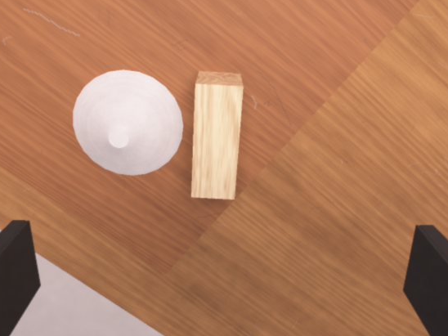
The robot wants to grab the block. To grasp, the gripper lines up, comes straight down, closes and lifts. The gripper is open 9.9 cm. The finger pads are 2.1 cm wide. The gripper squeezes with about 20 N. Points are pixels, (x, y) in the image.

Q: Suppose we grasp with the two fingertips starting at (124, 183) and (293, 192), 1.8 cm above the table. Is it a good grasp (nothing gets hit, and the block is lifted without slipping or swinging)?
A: Yes.
